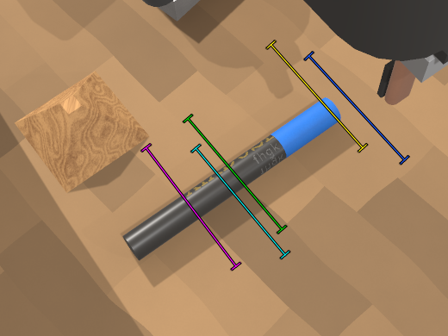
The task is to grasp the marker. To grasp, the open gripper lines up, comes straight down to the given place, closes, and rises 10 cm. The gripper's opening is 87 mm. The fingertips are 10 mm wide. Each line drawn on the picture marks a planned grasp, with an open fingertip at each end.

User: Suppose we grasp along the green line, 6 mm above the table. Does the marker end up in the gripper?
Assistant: Yes
